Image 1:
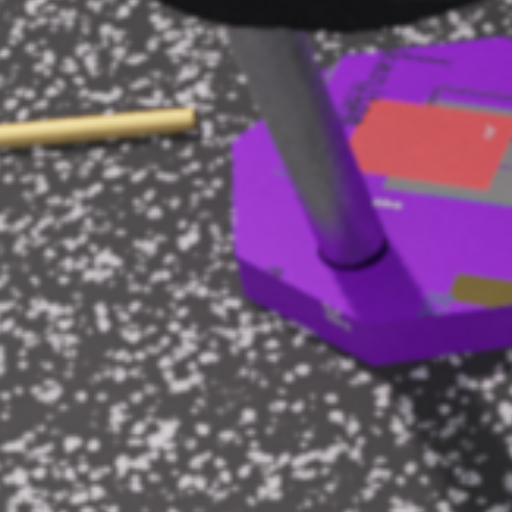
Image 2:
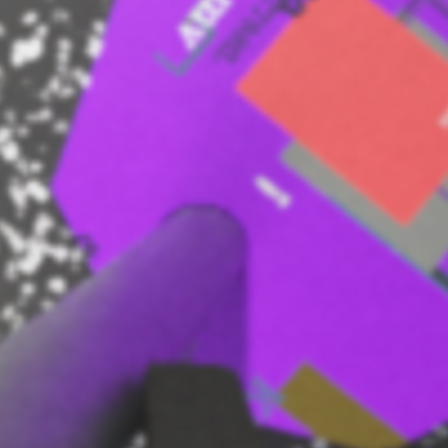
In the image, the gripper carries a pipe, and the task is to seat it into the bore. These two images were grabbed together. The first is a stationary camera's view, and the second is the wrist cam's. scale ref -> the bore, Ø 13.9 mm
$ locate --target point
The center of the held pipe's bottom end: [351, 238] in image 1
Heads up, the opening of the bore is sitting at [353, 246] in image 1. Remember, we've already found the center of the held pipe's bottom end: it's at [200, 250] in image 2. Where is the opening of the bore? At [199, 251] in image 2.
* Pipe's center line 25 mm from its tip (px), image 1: [316, 154]
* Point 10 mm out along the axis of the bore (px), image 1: [346, 209]
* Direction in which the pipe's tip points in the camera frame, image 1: [0.11, 0.64, 0.76]
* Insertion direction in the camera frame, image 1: [-0.01, 0.74, 0.67]
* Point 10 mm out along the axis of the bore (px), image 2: [203, 256]
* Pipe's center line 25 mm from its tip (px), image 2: [176, 277]
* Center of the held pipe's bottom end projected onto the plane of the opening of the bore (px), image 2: [199, 249]
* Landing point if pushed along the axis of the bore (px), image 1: [353, 246]

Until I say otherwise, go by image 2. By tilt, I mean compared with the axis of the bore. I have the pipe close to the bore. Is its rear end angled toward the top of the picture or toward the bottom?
Bottom

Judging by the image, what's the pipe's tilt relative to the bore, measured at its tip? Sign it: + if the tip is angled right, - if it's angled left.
9°

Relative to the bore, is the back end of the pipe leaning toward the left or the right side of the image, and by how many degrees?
Toward the left side, 9 degrees
